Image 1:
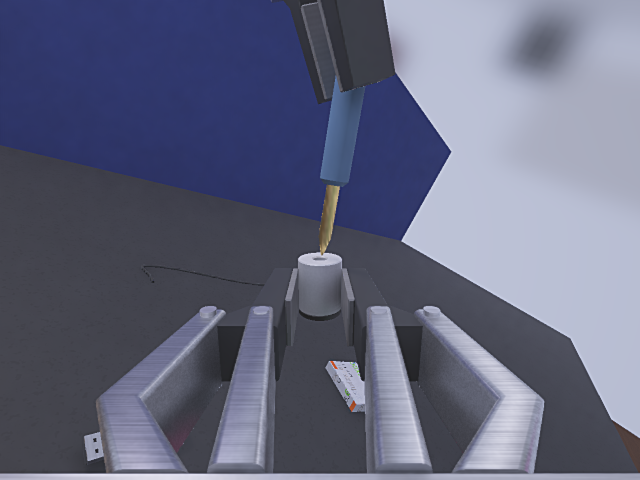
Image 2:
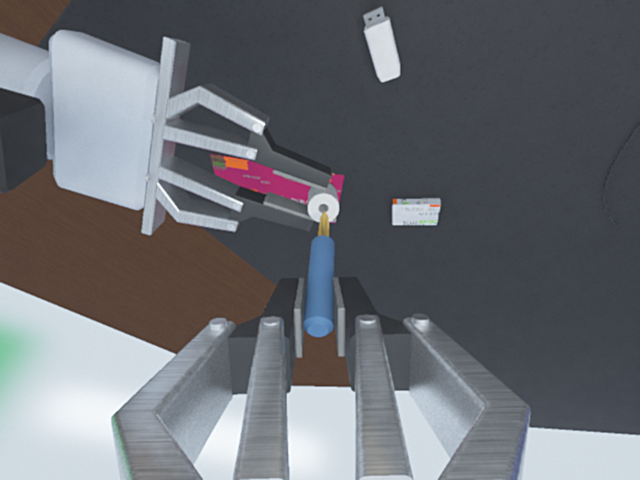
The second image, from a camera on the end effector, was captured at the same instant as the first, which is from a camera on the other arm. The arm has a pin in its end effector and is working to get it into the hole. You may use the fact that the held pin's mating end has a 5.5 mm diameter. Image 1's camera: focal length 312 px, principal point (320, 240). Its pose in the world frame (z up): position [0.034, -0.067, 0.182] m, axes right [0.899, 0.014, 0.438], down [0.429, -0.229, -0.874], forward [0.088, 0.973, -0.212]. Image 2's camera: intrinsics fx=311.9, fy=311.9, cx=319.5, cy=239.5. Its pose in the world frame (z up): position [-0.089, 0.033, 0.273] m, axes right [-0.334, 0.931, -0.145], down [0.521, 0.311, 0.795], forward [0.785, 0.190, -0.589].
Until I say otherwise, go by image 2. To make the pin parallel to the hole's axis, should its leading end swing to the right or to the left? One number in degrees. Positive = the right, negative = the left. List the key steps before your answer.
Leading end at (324, 211)
50 mm back along its center line: (321, 266)
If it were straight, that would be at (327, 254)
The difference has a component of 7.2 px to the left
At about 2.1 px/mm, that's 7.2 / 2.1 = 3.4 mm
Its tail end leans asin(3.4 / 50) = 4° that way, so its leading end points to the right
Answer: -4
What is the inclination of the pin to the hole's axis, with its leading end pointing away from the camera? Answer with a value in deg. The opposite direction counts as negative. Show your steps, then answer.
Leading end at (324, 211)
50 mm back along its center line: (321, 266)
If it were straight, that would be at (327, 254)
The difference has a component of 12.3 px further from the camera
At about 1.77 px/mm, that's 12.3 / 1.77 = 6.9 mm
Its tail end leans asin(6.9 / 50) = 8° that way, so its leading end points nearer to the camera
Answer: -8
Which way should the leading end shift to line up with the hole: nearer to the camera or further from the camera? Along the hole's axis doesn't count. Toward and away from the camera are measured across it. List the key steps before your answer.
Image 2: leading end at (324, 211), hole at (323, 208)
Image 1: leading end at (321, 255), hole at (319, 258)
Let g be the gap along the axis, d the offset away from image 2's camera, and s the offset to the right in image 2
s ≈ 0.7 mm
In image 2 it looks 1.5 mm out along the axis: 0.4 g + 0.92 d = 1.5
In image 1 it looks 1.3 mm out along the axis: 0.96 g + 0.12 d + 0.26 s = 1.3
Solving: g = 1.0 mm, d = 1.2 mm
Answer: Nearer
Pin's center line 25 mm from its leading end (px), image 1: (331, 199)
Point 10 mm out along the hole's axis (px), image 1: (319, 236)
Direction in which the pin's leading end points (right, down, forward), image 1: [-0.16, 0.96, 0.23]
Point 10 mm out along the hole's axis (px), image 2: (323, 215)
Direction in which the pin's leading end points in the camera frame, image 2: [0.04, -0.61, 0.79]
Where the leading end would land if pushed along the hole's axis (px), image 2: (324, 210)
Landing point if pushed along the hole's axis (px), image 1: (321, 257)
